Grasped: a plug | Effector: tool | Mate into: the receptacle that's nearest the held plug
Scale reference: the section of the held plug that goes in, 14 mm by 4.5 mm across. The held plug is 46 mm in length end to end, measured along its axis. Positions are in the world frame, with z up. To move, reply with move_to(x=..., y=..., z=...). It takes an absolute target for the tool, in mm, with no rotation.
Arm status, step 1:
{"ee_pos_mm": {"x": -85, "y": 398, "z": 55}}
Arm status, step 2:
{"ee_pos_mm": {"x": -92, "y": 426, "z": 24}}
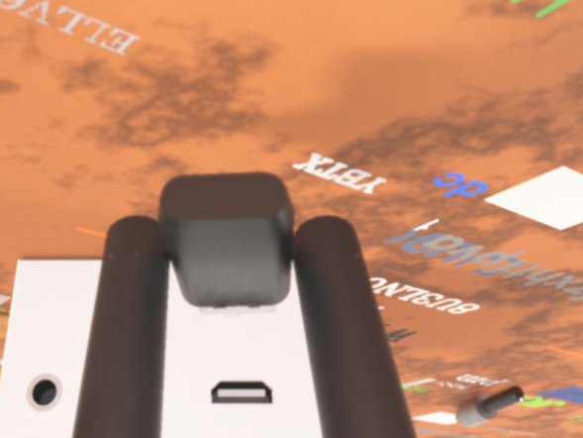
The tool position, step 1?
{"x": -85, "y": 398, "z": 55}

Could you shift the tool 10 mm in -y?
move_to(x=-92, y=416, z=24)
